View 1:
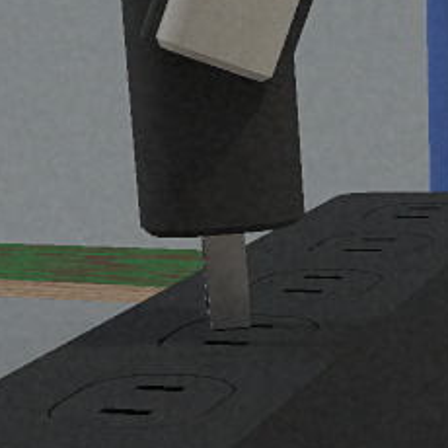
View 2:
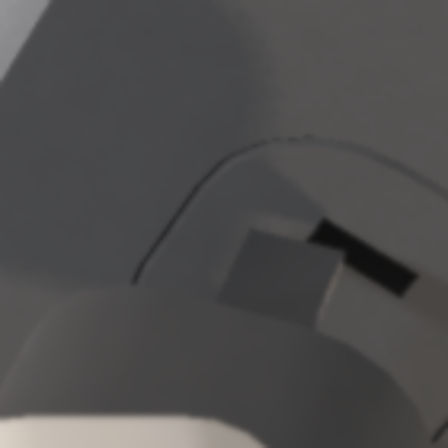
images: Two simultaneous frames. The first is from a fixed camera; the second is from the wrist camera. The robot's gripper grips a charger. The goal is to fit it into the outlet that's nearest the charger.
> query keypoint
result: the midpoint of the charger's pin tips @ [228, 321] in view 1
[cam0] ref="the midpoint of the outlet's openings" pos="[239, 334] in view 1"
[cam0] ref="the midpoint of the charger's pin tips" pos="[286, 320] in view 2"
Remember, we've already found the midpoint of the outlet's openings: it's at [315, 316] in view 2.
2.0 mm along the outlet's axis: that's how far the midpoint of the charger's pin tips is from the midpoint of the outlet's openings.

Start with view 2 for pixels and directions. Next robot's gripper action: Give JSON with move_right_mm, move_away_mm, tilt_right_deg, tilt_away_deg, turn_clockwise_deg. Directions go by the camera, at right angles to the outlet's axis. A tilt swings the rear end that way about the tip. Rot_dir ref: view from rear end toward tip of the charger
{"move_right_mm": 1.7, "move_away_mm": 0.4, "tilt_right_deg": 1, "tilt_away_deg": 0, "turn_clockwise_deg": 23}
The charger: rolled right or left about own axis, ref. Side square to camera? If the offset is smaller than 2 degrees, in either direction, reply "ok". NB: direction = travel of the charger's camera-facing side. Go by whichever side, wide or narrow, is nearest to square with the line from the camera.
left
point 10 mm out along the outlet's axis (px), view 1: [236, 273]
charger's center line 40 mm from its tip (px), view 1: [209, 73]
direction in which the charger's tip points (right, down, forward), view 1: [0.09, 0.98, 0.18]
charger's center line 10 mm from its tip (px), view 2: [247, 410]
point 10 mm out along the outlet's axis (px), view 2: [280, 408]
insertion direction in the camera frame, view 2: [0.38, -0.50, 0.77]
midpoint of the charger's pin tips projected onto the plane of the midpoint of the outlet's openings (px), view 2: [293, 302]
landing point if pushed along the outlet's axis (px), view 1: [229, 333]
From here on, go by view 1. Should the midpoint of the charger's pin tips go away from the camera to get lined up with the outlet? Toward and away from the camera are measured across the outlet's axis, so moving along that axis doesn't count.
no
